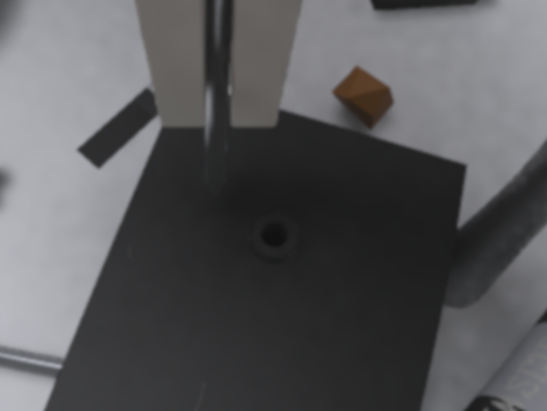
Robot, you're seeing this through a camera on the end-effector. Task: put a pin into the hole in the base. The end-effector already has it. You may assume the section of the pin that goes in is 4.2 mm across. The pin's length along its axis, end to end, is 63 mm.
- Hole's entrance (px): (274, 234)
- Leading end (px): (215, 196)
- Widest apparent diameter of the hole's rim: 28 px
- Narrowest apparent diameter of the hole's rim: 26 px
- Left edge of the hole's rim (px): (260, 232)
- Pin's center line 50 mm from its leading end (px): (218, 19)
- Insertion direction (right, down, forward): [-0.03, 0.49, 0.87]
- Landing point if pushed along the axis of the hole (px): (215, 197)
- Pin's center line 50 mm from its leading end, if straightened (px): (223, 55)
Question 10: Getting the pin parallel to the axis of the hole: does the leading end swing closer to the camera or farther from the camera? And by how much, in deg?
Farther, 8°
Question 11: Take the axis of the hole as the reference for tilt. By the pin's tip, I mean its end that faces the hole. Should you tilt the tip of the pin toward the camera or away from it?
away
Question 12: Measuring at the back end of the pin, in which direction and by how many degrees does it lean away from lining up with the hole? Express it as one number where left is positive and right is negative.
+2°
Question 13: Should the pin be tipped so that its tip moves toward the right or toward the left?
Its tip should move toward the left.
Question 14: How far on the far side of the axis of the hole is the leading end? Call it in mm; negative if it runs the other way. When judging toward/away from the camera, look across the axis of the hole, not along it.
6.3
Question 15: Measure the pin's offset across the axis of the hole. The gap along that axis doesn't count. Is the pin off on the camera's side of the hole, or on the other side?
the other side
